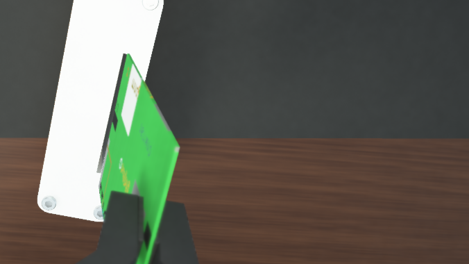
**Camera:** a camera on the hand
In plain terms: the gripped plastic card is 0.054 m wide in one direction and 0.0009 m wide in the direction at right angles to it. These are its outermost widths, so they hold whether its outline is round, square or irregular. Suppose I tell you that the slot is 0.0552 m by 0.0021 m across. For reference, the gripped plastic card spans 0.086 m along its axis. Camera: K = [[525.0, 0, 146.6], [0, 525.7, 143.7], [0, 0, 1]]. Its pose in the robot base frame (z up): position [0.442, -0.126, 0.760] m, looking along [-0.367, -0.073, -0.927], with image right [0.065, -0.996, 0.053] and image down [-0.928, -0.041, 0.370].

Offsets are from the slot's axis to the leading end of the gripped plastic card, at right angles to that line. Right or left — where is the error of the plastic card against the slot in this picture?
Right
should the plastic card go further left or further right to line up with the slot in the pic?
further left
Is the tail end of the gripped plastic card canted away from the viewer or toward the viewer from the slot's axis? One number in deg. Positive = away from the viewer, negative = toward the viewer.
1
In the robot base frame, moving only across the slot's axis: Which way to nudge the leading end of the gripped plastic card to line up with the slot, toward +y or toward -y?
+y
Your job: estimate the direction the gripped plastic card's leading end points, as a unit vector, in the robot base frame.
[0.02, 0.10, -0.99]
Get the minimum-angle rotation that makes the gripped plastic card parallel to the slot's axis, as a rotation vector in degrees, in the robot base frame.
[-6, 1, 0]
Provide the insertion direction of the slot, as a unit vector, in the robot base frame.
[0.00, 0.00, -1.00]
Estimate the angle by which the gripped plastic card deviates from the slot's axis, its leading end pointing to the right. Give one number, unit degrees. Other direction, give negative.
-6
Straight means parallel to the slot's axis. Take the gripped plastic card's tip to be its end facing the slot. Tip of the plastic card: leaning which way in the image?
Left
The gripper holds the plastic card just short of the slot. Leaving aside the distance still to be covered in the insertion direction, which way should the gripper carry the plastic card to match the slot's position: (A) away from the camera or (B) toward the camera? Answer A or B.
A
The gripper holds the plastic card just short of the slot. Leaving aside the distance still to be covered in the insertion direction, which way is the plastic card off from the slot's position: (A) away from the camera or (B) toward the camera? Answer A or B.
B
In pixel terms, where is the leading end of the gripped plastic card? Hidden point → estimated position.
(113, 122)
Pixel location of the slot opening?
(111, 115)
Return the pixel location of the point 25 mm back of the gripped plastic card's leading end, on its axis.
(120, 149)
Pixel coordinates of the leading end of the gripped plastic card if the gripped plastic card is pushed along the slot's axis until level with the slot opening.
(113, 101)
